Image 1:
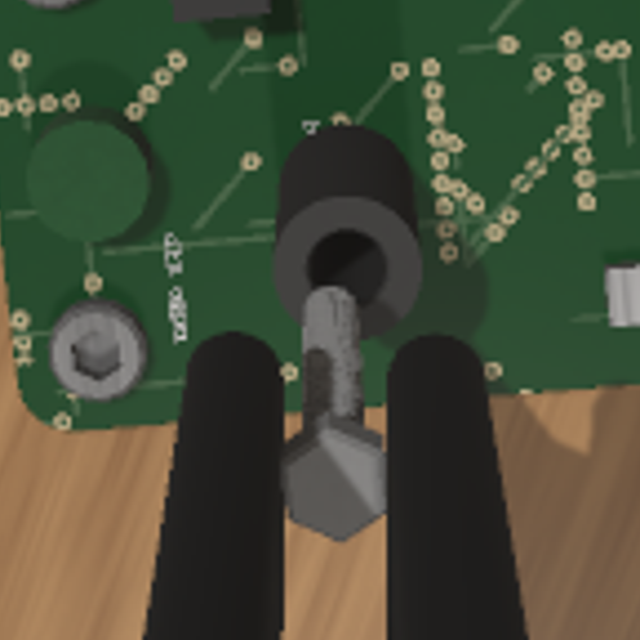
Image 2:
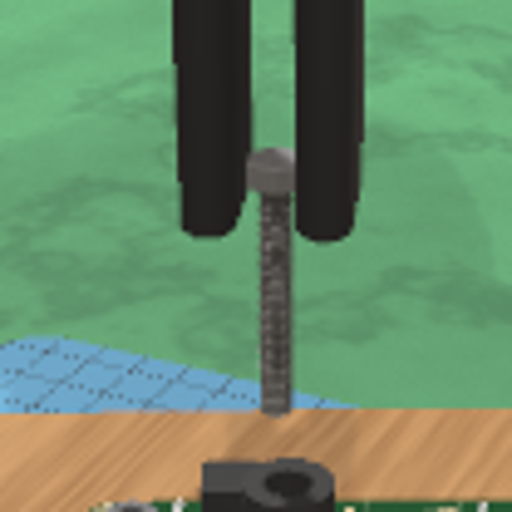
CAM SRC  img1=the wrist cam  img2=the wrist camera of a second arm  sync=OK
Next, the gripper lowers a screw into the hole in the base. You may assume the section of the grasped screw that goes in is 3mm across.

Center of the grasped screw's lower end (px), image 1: (330, 311)
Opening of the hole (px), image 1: (347, 269)
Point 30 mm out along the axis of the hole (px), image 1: (350, 475)
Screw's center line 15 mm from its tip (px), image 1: (333, 414)
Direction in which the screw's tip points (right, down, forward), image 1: [0.05, -0.13, 0.99]
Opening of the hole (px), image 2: (288, 482)
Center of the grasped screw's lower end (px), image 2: (276, 409)
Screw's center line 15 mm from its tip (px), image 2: (276, 256)
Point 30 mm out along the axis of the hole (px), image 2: (284, 174)
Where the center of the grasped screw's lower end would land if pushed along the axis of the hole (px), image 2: (278, 481)
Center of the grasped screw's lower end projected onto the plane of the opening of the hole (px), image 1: (330, 268)
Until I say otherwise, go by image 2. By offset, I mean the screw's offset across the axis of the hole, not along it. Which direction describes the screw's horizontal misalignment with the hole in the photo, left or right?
Left
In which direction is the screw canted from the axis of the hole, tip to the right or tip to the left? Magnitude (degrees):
Left, 1°
